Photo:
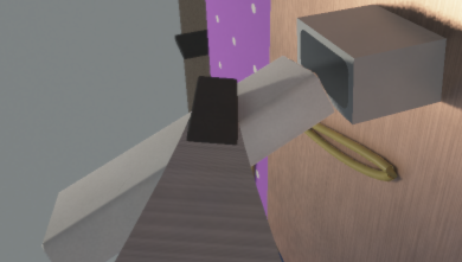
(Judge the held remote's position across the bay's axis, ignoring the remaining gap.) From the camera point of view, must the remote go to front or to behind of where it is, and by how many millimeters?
To behind, 7.6 mm
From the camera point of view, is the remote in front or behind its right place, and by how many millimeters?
In front, 7.6 mm
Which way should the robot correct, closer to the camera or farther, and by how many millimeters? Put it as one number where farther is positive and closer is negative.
+7.6 mm
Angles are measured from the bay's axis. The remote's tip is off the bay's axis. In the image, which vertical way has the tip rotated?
Up
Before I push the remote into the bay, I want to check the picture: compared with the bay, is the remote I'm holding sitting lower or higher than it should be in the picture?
lower
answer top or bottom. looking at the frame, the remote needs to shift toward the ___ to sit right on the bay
top
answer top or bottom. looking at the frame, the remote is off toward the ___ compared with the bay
bottom
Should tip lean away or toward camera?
away
